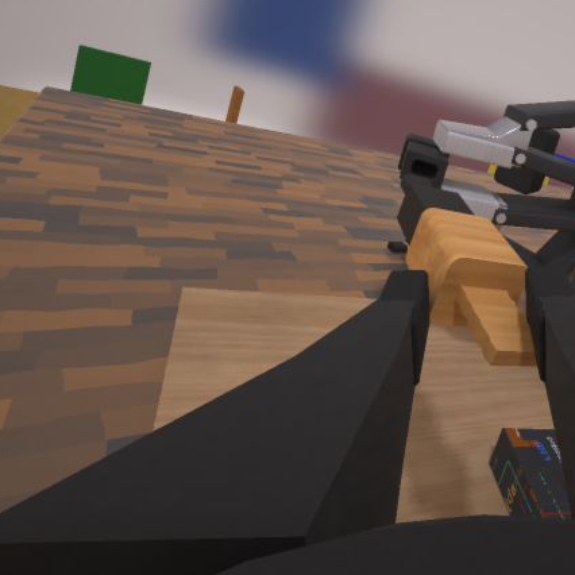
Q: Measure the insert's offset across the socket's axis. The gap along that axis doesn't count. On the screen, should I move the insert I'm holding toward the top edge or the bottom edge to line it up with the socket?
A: bottom
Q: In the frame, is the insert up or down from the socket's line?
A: It's up from the line in the frame.
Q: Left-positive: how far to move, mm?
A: -3.4 mm
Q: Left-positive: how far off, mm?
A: 3.4 mm
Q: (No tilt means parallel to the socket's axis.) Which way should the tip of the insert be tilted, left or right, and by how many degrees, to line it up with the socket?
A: Right, 15 degrees
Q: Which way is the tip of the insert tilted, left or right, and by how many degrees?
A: Left, 15 degrees
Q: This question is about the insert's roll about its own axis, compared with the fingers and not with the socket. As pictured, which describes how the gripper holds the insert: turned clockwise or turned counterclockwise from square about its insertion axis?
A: It's held turned clockwise from square.
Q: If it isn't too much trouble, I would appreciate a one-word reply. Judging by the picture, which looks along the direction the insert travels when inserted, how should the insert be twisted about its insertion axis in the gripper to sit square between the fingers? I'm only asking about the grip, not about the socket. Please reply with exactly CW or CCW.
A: CCW
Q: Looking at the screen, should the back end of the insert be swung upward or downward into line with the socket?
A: upward
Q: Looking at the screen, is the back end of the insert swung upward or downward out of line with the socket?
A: downward
